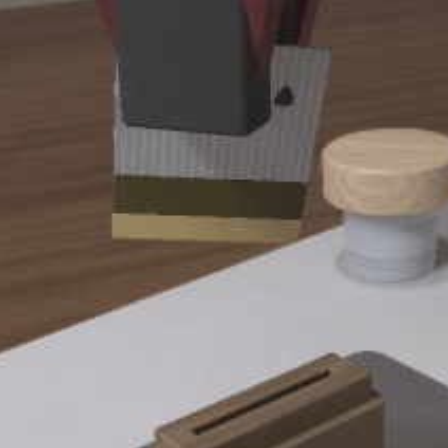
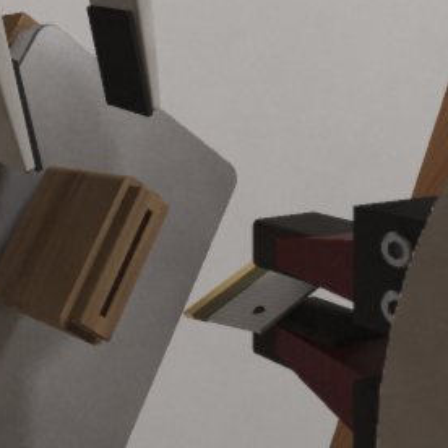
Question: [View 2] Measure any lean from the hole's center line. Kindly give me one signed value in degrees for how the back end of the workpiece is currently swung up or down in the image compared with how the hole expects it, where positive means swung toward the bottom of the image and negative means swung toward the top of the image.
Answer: -3.8°

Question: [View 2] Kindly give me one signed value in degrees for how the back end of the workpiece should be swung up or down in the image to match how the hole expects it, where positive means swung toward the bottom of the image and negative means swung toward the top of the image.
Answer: +3.8°

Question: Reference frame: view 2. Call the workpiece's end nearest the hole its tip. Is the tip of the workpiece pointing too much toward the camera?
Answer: No

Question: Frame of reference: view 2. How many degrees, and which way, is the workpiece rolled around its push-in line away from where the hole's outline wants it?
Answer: 29.4° clockwise.

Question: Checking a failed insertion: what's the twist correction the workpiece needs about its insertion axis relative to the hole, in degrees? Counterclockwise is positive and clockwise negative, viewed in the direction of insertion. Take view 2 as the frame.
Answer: 29.4°

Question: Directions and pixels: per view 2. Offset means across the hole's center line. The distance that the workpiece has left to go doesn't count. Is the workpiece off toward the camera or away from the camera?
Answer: away from the camera

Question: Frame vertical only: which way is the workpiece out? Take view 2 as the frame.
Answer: Toward the top

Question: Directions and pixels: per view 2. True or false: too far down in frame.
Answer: False

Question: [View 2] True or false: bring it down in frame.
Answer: True

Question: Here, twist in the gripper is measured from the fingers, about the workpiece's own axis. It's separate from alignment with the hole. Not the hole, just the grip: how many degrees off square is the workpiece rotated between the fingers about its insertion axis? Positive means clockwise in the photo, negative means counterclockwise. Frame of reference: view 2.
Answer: -28.7°

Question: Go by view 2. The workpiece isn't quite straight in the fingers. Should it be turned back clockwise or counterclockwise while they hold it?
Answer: It should be turned back clockwise, 28.7 degrees.

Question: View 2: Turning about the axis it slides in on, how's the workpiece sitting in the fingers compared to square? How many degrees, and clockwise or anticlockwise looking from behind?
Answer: 28.7 degrees anticlockwise
